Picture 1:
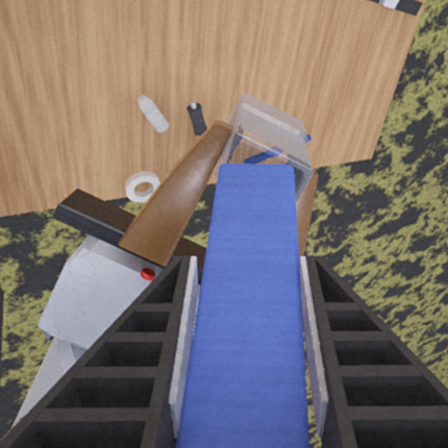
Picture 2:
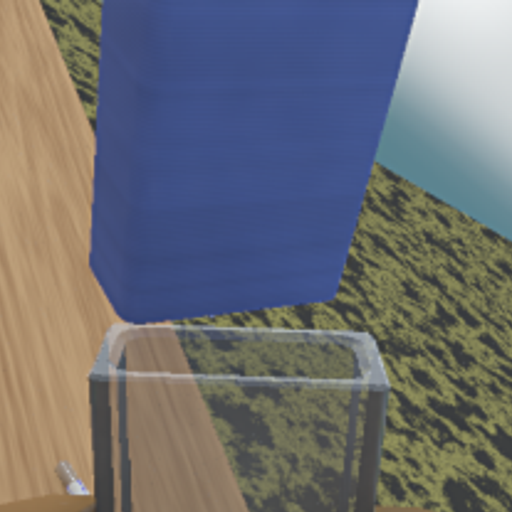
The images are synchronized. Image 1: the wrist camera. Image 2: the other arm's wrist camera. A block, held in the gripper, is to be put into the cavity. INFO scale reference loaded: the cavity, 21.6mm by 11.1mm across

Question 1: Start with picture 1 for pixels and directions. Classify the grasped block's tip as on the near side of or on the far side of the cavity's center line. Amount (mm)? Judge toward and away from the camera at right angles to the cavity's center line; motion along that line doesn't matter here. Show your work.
Picture 1: tip at x=256, y=177, cavity at x=264, y=173
Picture 2: tip at x=214, y=280, cavity at x=240, y=351
Let g be the gap along the axis, d the offset away from picture 1's camera, and s the offset to the right in picture 1
s ≈ -2.1 mm
In picture 1 it looks 1.1 mm out along the axis: 0.35 g + 0.94 d + 0.02 s = 1.1
In picture 2 it looks 6.0 mm out along the axis: 0.95 g - 0.29 d + 0.14 s = 6.0
Solving: g = 6.3 mm, d = -1.1 mm
Answer: 1.1 mm to the near side
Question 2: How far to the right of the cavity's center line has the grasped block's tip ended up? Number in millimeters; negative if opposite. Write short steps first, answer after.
Tip at x=256, y=177, cavity at x=264, y=173
Gap along the axis ≈ 6.3 mm
Pushed straight in, it lands at x=256, y=169
Its miss has a component of 7.4 px left
Scale that way ≈ 3.42 px/mm
Offset = 7.4 / 3.42 = 2.2 mm
Answer: -2.2
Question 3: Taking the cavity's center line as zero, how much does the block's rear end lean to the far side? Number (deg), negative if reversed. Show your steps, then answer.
Tip at x=256, y=177
50 mm back along its center line: x=248, y=350
If it were straight, that would be at x=251, y=282
The difference has a component of 77.9 px to the far side
At about 4.74 px/mm, that's 77.9 / 4.74 = 16.4 mm
Its rear end leans asin(16.4 / 50) = 19° that way, so its tip points to the near side
Answer: 19
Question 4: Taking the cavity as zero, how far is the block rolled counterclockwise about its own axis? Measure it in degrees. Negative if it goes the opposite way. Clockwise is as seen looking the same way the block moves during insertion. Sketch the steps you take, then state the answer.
Across its tip, its midline runs from x=219, y=176 to x=293, y=178
Matched to the cavity, that would run from x=222, y=164 to x=288, y=190
So it's rolled about 27° counterclockwise
Answer: 27
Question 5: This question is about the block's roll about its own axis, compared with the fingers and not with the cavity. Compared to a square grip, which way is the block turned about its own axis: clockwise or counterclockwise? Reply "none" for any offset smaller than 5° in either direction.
none
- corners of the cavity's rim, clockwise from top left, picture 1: x=239, y=141, x=305, y=173, x=287, y=204, x=222, y=173
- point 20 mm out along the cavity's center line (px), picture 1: x=263, y=201
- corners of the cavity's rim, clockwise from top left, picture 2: x=127, y=328, x=354, y=336, x=365, y=377, x=113, y=368
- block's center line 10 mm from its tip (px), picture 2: x=233, y=169
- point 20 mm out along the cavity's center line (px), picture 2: x=249, y=105
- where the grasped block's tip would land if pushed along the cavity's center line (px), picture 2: x=213, y=350
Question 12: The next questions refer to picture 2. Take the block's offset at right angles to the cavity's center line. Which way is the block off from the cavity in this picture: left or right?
left
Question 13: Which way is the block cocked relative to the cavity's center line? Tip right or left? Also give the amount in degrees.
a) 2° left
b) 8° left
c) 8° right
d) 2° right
b
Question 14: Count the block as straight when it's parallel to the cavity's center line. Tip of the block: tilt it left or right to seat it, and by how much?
Right by 8°
